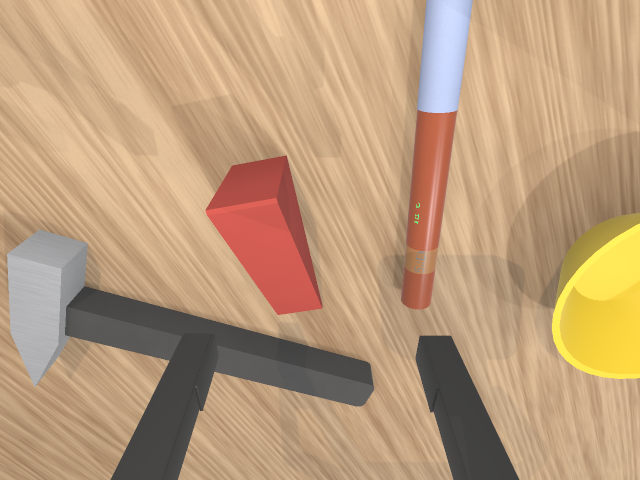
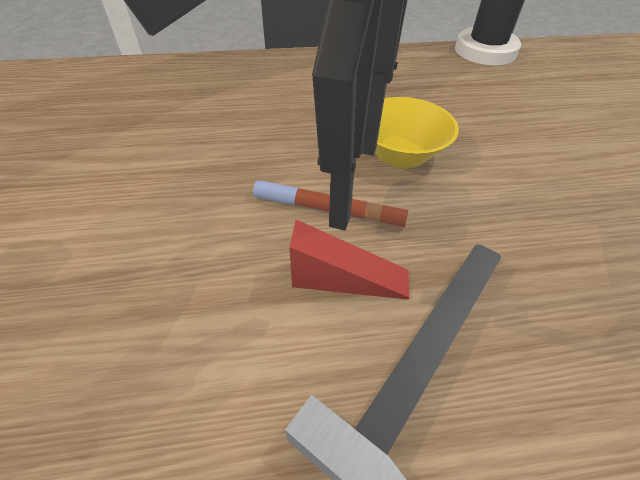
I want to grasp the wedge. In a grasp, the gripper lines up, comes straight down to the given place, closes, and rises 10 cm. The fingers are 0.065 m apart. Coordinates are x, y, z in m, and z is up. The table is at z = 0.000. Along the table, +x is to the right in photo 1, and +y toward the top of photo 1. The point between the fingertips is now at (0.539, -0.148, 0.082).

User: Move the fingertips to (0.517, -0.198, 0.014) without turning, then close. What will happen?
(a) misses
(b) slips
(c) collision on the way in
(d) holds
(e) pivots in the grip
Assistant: a

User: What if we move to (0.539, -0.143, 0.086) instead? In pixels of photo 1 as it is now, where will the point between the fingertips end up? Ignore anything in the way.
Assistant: (317, 344)

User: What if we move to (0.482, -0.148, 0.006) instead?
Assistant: (203, 234)

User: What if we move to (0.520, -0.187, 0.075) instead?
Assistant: (268, 405)
